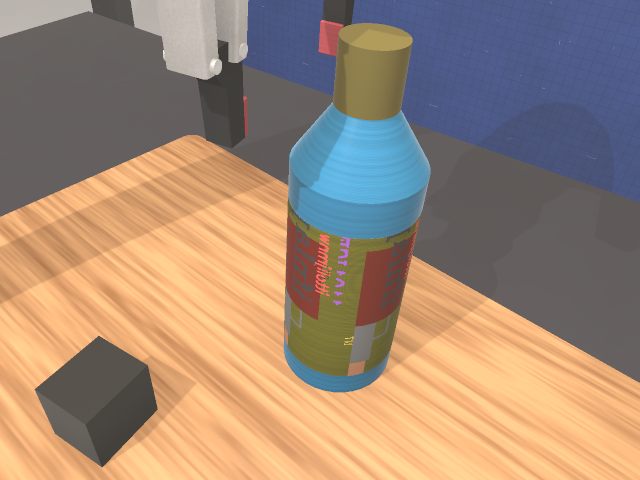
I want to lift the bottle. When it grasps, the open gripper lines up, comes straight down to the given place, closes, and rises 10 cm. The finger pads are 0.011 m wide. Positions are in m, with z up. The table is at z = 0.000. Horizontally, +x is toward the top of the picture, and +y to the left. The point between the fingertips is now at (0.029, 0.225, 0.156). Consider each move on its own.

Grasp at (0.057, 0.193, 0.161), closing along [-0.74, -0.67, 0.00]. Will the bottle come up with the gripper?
No.

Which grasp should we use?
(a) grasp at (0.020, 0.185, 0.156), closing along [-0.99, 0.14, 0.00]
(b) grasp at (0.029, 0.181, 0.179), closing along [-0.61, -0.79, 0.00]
(a)

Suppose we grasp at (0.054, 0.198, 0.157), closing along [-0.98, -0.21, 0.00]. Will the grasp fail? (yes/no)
yes

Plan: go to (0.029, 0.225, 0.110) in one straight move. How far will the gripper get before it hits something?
All the way

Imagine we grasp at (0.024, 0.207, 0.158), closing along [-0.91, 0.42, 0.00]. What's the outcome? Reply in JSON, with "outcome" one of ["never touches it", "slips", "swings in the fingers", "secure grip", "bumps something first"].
{"outcome": "slips"}

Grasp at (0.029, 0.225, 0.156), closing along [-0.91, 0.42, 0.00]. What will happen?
The fingers miss it, and close on air.

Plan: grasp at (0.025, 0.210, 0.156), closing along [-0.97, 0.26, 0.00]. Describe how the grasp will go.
It slips out as the fingers close.

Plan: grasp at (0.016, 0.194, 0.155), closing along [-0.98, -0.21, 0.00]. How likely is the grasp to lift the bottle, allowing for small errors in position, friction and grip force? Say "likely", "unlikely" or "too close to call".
likely

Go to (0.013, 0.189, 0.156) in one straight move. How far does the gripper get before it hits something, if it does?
All the way

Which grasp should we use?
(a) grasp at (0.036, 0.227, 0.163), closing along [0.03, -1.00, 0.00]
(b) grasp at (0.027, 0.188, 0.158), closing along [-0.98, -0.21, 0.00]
(b)

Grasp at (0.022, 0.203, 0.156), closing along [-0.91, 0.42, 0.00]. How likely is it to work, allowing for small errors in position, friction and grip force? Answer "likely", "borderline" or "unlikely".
borderline
